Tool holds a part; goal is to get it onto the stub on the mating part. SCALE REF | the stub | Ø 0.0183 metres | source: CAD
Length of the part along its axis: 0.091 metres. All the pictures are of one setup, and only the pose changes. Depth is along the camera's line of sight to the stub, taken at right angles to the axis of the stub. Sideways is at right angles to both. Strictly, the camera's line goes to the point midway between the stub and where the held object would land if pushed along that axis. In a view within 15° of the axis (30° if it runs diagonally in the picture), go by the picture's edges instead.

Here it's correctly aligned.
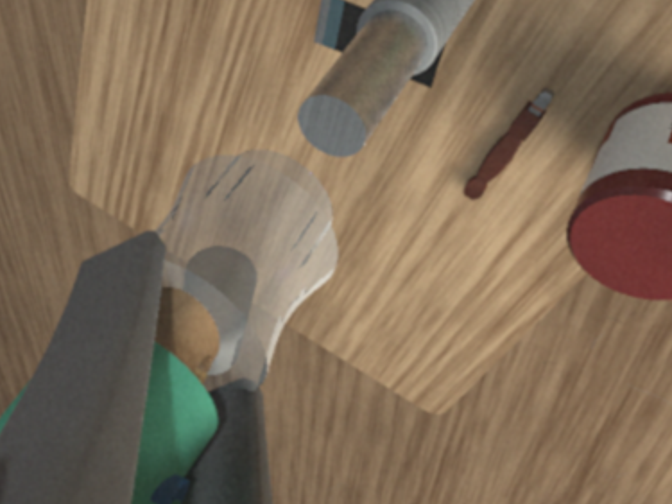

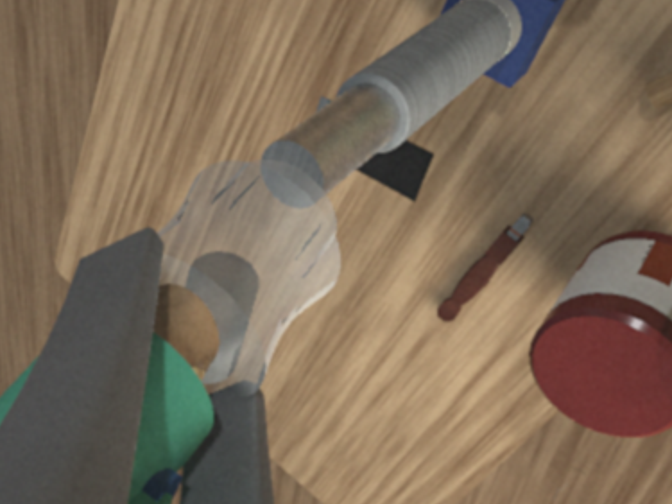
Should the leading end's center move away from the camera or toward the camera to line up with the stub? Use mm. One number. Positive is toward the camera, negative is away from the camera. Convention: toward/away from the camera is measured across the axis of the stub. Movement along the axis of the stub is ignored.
-6.2

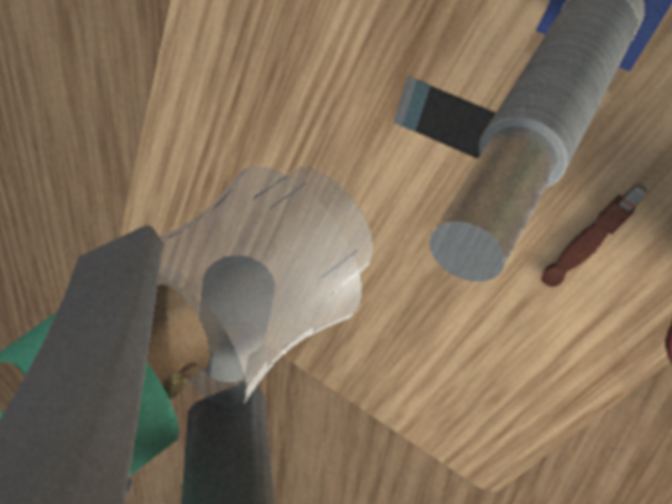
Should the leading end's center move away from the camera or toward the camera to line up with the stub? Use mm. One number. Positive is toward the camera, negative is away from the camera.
-9.4
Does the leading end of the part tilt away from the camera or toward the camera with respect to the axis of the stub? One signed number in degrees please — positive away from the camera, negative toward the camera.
-7

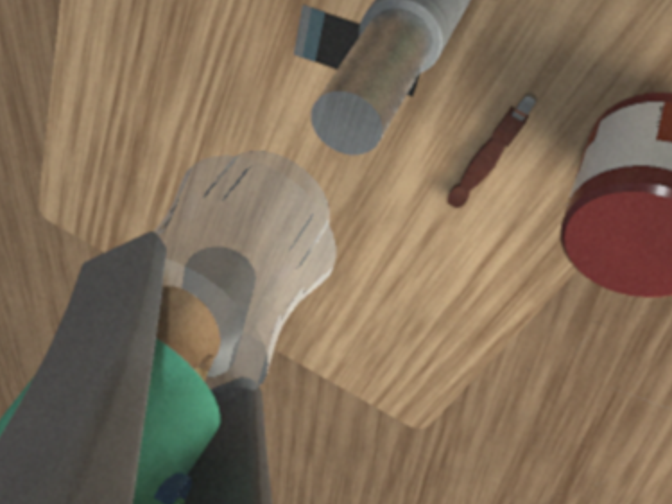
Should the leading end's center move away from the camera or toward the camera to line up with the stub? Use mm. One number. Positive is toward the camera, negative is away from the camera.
6.7
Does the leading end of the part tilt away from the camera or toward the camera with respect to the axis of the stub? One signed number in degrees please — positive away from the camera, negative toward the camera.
-2

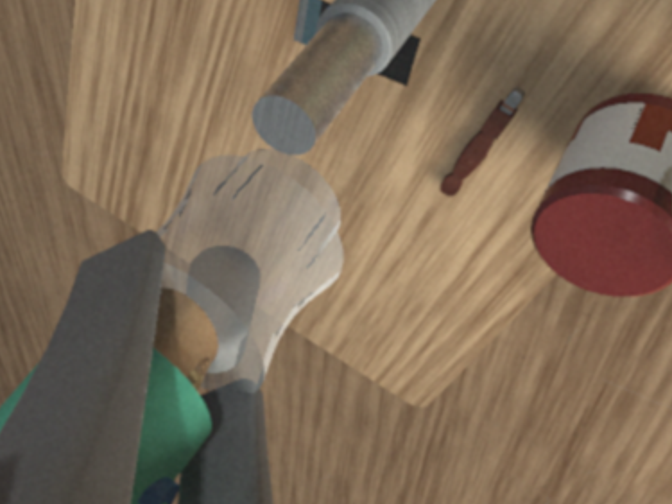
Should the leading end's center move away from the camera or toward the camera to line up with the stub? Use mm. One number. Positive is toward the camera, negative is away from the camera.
-12.5
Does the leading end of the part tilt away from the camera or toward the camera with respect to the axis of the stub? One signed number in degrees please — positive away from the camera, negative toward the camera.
-2

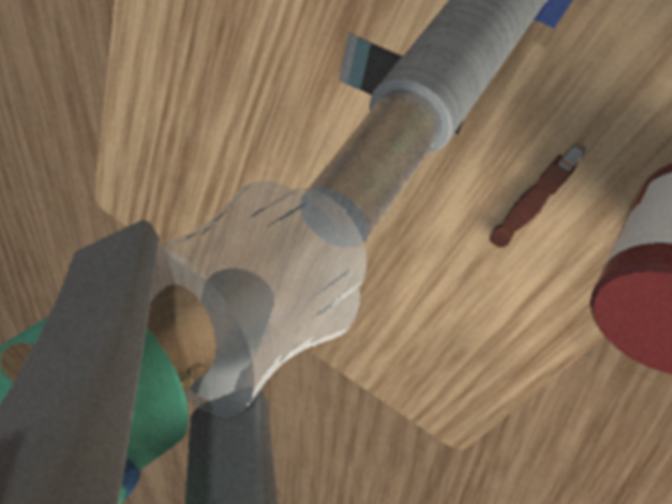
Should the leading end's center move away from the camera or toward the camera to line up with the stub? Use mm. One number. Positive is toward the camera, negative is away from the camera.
-2.9
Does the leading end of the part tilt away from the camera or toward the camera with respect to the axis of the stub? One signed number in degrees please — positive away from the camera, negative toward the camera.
5

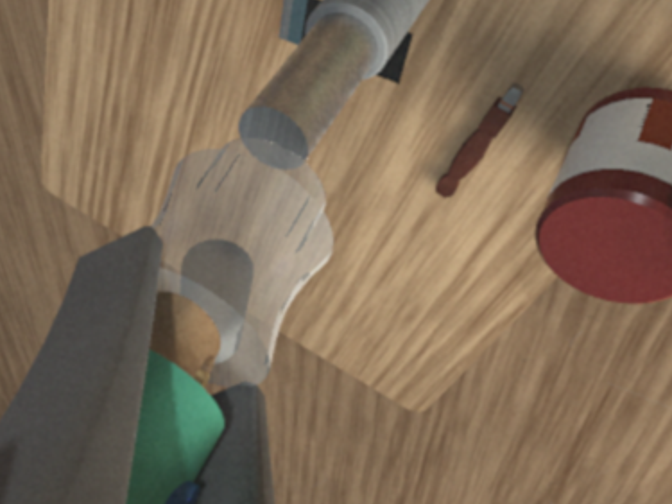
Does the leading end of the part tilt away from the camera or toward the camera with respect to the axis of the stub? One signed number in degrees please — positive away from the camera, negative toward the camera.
-3

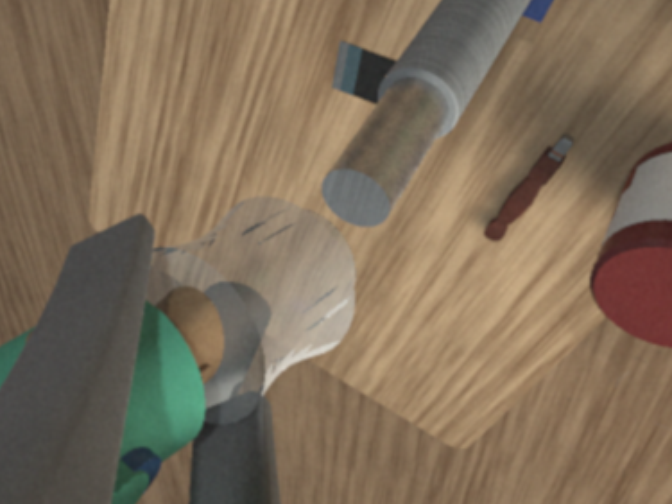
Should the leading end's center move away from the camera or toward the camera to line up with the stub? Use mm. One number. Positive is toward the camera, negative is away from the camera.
1.7
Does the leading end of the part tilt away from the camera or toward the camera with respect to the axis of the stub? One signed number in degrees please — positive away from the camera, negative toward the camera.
13
